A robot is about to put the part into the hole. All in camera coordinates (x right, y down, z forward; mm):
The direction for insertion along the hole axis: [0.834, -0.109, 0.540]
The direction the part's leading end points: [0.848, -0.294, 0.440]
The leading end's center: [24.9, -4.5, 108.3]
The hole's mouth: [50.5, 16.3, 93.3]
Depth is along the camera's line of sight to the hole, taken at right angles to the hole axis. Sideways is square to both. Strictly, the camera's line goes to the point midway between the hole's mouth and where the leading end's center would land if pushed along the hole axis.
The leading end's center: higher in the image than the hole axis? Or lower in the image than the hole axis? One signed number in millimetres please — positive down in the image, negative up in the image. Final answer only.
-27.6
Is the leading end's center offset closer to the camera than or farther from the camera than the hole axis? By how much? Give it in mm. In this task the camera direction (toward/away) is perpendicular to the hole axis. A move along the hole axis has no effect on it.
20.6 mm farther
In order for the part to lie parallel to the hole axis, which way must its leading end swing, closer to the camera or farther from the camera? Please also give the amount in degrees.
8° farther
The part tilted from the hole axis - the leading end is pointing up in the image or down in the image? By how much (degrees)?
9° up
